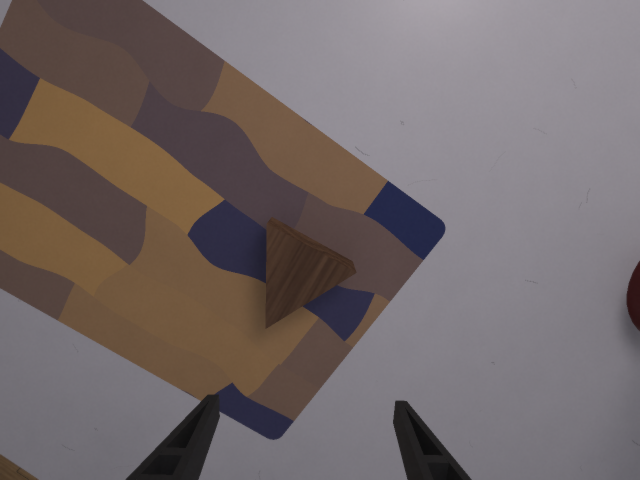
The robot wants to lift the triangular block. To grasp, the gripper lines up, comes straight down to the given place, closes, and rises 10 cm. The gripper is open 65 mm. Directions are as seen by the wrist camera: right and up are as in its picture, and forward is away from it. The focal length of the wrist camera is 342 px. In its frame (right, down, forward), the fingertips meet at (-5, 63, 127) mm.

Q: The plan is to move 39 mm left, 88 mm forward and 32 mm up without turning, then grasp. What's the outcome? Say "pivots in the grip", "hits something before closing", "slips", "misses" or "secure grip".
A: hits something before closing

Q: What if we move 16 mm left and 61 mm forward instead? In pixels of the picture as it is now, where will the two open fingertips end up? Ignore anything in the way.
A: (222, 352) and (340, 356)

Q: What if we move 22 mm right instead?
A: (278, 405) and (452, 411)

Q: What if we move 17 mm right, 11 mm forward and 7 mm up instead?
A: (270, 375) and (430, 380)
